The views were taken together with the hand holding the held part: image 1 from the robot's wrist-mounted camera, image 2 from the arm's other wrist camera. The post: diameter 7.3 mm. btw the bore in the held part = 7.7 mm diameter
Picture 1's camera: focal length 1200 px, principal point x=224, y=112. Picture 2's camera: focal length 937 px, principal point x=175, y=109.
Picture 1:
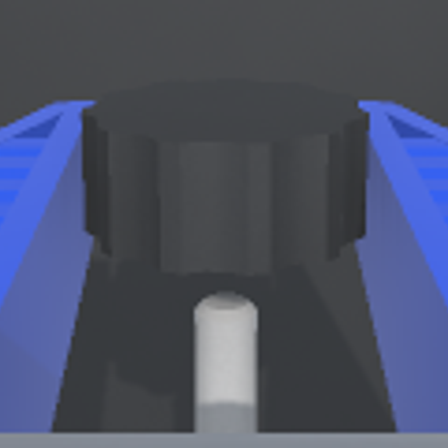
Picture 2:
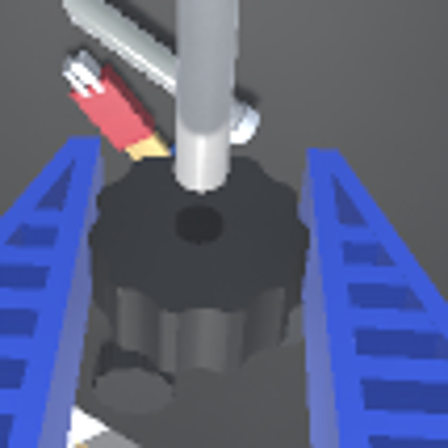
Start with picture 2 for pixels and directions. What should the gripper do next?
It's lined up and straight, so guide it straight on.
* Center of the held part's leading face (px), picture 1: x=225, y=225
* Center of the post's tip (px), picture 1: x=225, y=301
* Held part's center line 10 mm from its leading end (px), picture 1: x=225, y=142
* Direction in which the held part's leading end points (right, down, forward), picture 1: [0.00, 0.97, 0.23]
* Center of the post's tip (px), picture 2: x=200, y=177
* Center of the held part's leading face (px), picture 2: x=198, y=224
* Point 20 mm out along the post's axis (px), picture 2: x=196, y=270
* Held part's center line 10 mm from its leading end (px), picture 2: x=197, y=268
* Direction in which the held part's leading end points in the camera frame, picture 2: [0.01, -0.75, -0.66]
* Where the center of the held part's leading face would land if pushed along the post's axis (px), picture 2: x=201, y=177
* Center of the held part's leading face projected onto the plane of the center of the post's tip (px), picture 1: x=225, y=301
